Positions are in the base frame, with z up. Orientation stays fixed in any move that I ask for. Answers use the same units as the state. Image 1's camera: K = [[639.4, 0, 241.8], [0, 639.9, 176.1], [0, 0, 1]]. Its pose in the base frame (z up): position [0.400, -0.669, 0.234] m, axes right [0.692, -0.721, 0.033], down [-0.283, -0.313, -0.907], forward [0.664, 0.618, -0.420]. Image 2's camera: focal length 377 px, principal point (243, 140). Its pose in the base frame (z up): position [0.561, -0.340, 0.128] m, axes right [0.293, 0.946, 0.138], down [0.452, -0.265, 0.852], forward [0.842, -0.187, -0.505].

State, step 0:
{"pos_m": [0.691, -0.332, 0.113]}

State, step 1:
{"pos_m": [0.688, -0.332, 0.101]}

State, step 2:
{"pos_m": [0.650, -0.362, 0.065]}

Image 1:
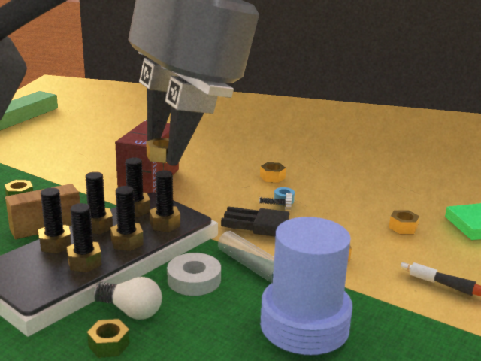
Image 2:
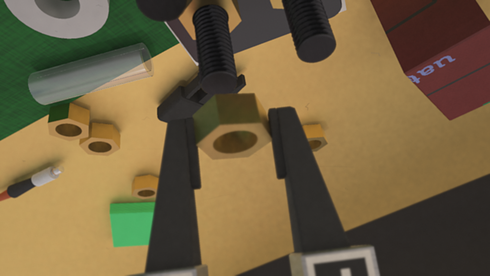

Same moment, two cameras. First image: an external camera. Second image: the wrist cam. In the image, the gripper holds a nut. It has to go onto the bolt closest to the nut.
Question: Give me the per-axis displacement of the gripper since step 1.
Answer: [-0.038, -0.030, -0.036]
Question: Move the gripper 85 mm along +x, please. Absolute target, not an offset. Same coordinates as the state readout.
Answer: [0.735, -0.362, 0.065]
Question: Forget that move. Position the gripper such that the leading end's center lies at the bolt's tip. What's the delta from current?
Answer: [0.000, -0.002, -0.011]
